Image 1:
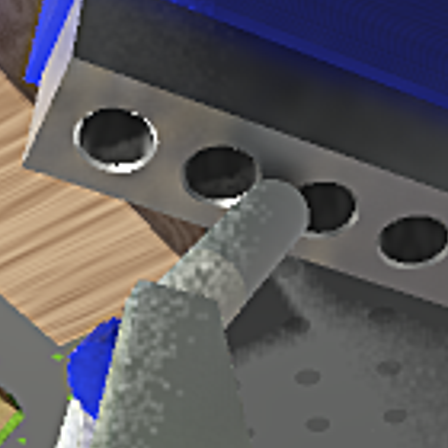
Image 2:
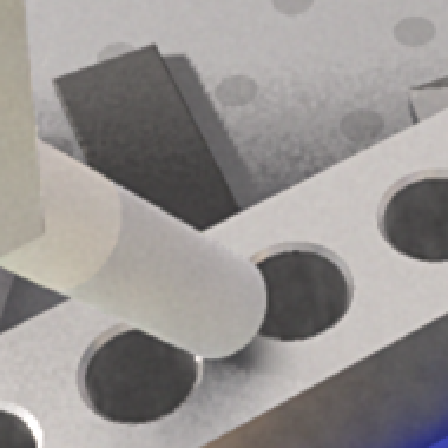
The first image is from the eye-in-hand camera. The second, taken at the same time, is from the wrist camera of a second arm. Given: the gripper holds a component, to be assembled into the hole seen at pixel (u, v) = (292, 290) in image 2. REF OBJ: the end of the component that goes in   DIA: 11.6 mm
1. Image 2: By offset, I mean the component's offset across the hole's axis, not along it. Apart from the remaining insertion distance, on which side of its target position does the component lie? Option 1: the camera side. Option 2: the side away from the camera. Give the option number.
1
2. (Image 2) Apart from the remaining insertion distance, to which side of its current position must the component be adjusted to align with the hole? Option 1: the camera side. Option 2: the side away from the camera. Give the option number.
2
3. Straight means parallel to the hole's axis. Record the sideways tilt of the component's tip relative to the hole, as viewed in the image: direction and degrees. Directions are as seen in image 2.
Right, 28°
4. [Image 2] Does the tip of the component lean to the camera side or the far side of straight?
It leans to the far side, by 10°.
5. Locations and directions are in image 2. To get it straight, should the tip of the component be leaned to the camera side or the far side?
Lean it 10° to the camera side.
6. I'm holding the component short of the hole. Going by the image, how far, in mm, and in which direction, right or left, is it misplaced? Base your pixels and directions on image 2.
8 mm, left
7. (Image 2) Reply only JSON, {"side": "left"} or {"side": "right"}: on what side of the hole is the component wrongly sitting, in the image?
{"side": "left"}
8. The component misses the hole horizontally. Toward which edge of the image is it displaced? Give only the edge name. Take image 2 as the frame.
left
